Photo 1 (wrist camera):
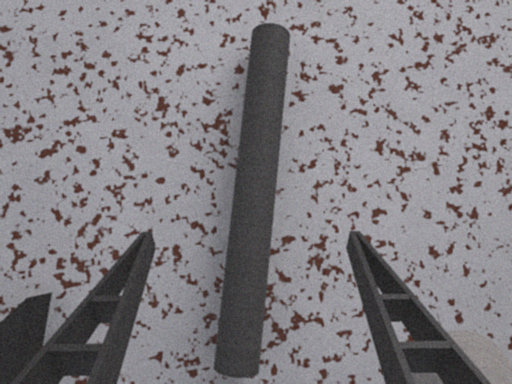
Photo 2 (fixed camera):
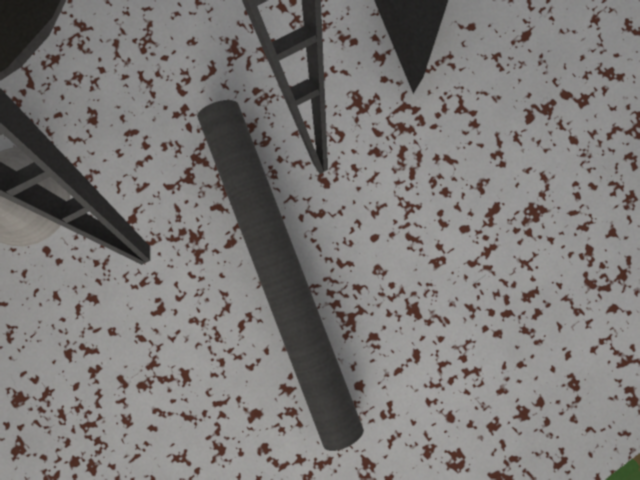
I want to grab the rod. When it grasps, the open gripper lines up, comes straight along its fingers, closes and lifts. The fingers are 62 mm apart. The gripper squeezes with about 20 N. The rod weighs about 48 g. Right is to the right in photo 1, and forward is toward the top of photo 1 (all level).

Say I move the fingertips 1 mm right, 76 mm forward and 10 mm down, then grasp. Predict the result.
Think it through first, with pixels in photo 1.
Open fingertips: [173, 41] and [334, 42]
Their height above the table: 54 mm
Way in: clear.
Between the pads: nothing. They close 44 mm to the side of it.
Answer: The fingers miss it, and close on air.

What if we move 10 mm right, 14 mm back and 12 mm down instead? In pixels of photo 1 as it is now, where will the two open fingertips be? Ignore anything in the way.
[189, 282] and [367, 281]

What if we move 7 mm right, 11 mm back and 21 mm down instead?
[186, 272] and [352, 271]

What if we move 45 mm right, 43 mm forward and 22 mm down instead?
[286, 133] and [439, 133]

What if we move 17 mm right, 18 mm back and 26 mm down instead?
[214, 289] and [375, 289]

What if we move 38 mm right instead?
[273, 240] and [465, 239]

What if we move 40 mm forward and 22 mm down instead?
[174, 140] and [328, 140]
